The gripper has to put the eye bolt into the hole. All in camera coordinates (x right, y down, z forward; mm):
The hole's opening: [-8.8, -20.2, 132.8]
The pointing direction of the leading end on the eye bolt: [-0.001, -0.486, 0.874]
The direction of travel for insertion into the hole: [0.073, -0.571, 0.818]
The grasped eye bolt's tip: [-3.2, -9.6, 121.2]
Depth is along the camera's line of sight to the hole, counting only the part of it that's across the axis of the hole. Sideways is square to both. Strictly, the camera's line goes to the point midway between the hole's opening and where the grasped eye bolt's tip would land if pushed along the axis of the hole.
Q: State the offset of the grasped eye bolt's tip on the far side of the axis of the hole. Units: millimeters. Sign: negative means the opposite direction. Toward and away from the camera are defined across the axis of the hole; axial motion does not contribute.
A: 0.5
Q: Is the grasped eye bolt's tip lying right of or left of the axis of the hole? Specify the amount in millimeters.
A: 6.9 mm right
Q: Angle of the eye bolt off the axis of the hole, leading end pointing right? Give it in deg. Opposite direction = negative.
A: -3
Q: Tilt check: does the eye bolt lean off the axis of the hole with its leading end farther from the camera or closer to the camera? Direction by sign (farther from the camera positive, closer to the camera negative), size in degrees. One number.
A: 7
